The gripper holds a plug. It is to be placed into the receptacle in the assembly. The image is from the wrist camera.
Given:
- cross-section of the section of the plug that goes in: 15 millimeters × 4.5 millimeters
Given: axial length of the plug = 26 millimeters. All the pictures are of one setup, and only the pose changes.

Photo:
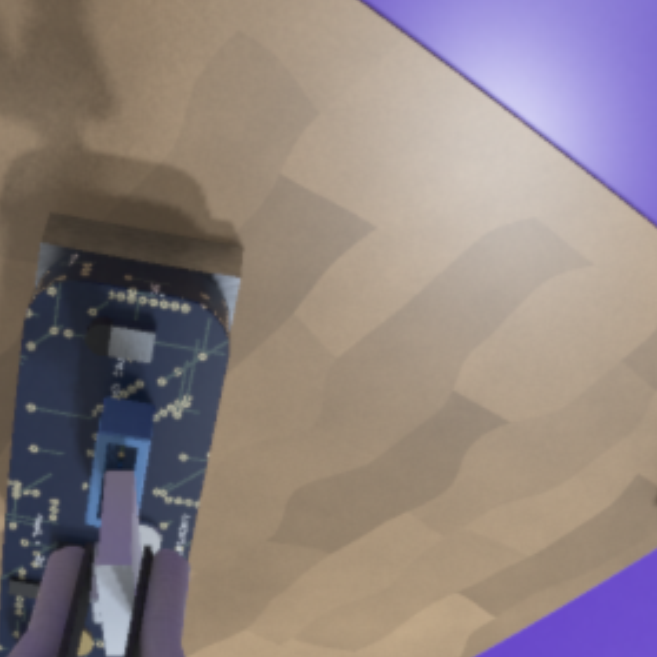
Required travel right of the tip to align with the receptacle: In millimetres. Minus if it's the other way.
-1.7
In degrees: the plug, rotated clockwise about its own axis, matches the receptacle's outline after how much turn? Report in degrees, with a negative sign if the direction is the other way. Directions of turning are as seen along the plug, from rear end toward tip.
12
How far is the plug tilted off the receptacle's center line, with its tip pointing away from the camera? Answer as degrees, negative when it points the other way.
2
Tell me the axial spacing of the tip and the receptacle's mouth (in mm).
7.0

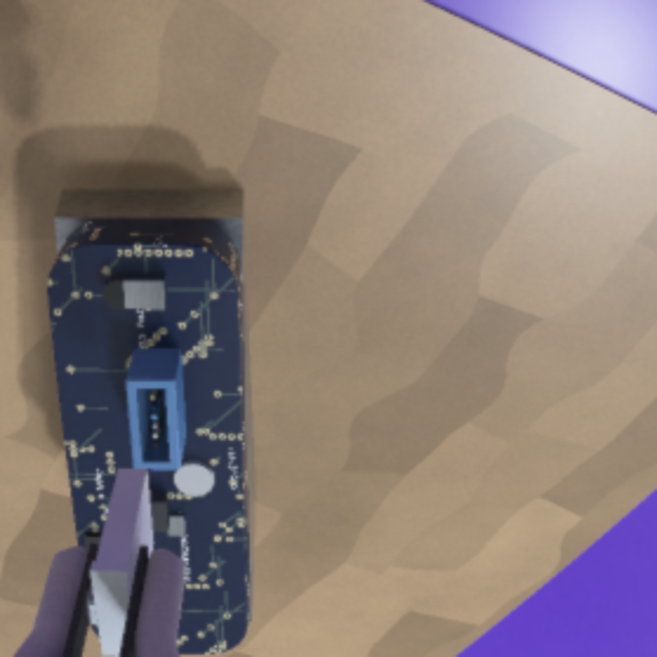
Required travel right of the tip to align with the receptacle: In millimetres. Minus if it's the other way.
0.0
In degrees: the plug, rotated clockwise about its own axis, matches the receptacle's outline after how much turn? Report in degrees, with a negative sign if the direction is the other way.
0
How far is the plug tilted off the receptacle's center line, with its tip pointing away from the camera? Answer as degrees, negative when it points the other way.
0
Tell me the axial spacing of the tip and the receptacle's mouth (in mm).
23.4

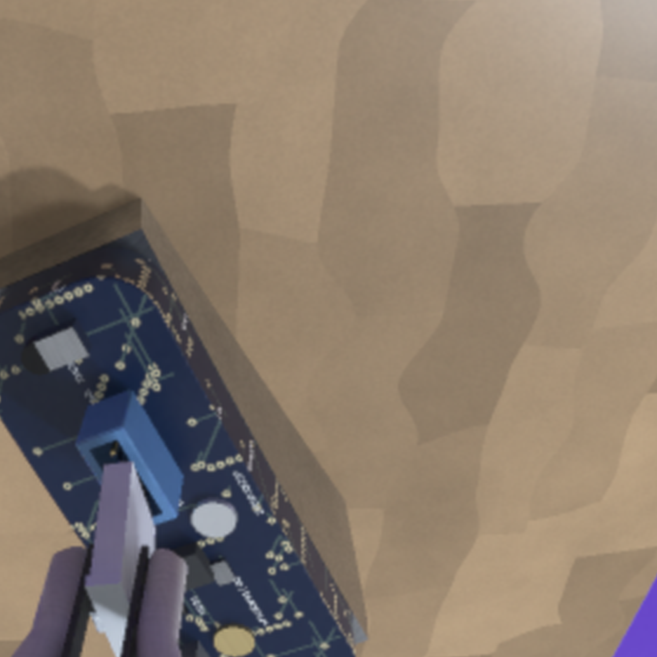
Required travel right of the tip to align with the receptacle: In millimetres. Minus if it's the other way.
-1.1
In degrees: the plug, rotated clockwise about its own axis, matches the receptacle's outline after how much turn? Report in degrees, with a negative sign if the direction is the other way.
-15
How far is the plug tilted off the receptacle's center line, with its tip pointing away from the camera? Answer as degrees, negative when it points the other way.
-7
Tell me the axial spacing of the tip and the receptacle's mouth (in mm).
1.7

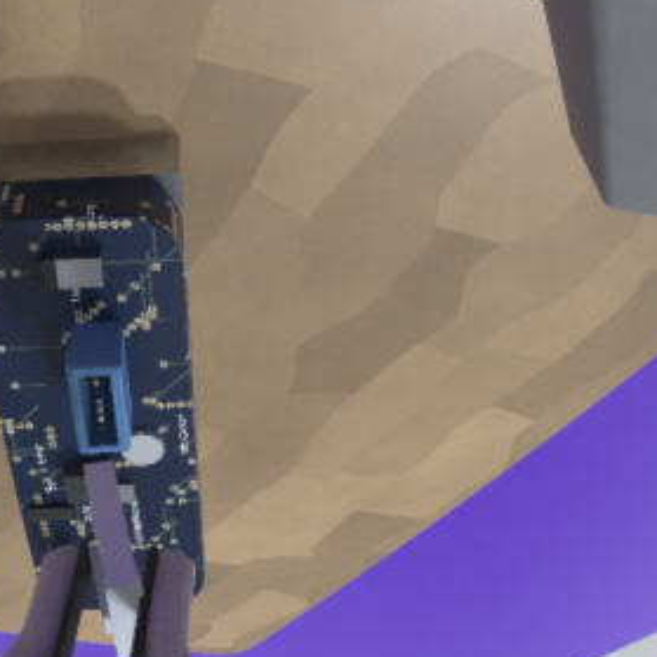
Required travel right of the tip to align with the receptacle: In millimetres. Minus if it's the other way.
-1.2
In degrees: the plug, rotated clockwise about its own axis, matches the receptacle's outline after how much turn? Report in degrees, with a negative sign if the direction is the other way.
0
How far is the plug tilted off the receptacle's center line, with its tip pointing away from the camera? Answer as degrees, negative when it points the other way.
2
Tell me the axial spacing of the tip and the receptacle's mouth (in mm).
11.9

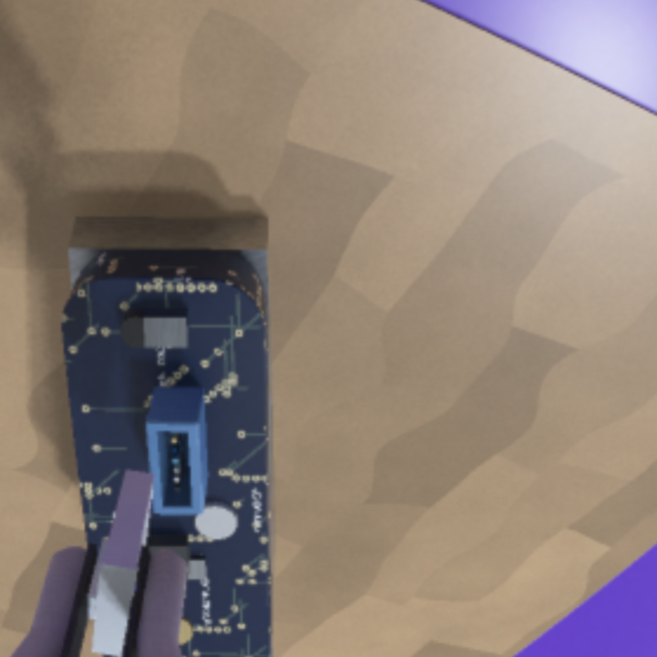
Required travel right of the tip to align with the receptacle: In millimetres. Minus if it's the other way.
5.1
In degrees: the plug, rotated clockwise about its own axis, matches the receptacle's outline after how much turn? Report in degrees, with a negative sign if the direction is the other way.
-10
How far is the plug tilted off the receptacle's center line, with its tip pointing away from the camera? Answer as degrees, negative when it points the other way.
3
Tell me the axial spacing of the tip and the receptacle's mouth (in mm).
11.2

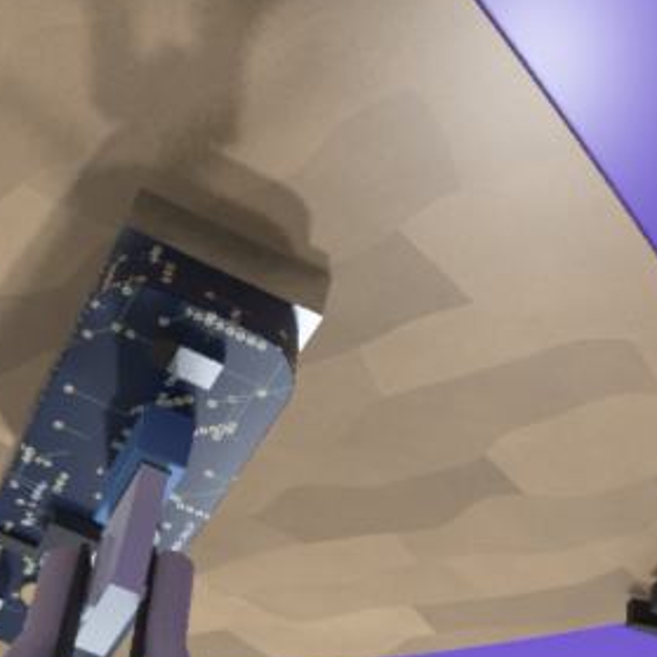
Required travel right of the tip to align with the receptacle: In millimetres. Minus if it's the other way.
0.0
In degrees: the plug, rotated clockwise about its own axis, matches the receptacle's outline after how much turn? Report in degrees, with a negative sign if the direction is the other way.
0
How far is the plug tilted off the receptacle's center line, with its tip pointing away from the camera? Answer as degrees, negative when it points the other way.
0
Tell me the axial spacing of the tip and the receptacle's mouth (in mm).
0.2

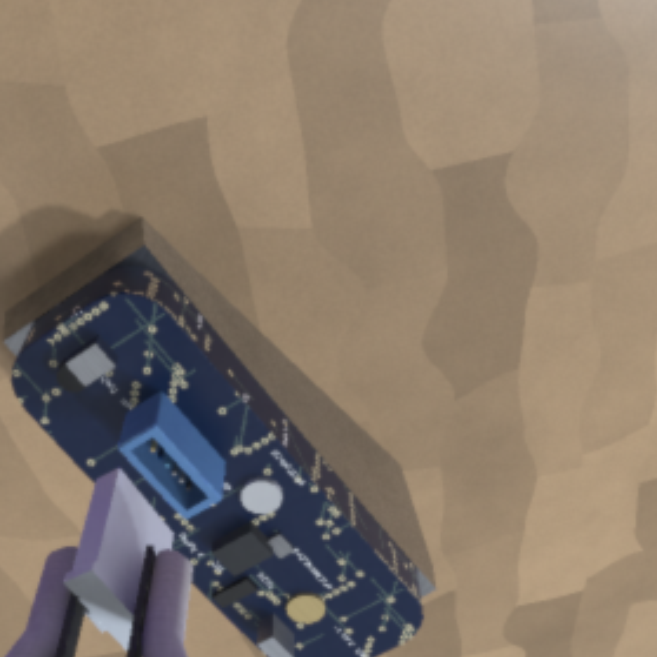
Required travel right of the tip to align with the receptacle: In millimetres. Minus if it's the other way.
4.6
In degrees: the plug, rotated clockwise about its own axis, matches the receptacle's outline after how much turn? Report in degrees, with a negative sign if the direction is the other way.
-5
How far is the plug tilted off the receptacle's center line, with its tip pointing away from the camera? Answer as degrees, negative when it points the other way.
0
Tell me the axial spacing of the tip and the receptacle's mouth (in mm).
16.3

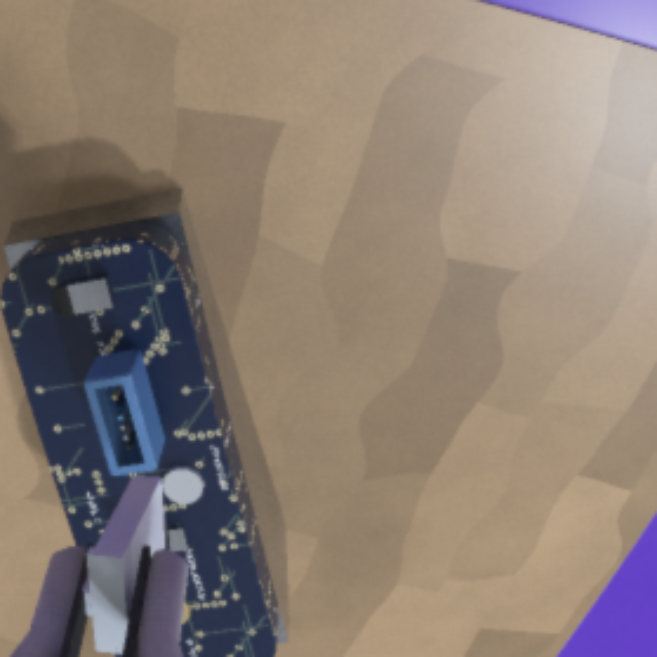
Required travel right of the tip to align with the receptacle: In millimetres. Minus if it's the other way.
-9.6
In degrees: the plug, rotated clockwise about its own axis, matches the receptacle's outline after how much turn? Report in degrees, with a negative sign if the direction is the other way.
-12
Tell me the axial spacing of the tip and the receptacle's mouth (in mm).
21.1
